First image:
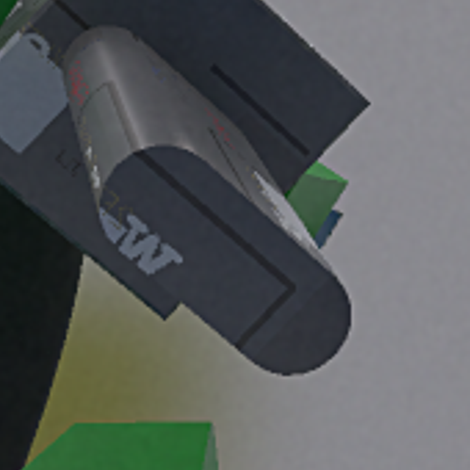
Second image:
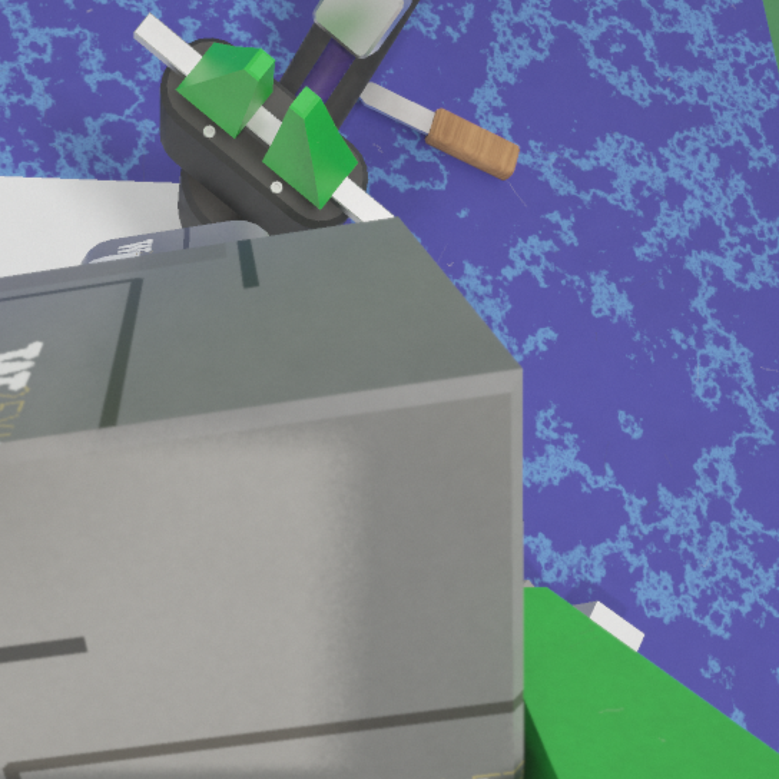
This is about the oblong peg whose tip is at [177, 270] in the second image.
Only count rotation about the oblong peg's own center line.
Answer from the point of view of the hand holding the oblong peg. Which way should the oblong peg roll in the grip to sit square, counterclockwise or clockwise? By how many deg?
Clockwise, 9°
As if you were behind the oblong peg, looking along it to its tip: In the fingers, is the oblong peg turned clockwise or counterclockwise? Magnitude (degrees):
Counterclockwise, 9°
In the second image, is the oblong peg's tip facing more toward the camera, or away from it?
Away
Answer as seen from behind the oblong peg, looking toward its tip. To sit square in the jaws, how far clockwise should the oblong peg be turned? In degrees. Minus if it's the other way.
9
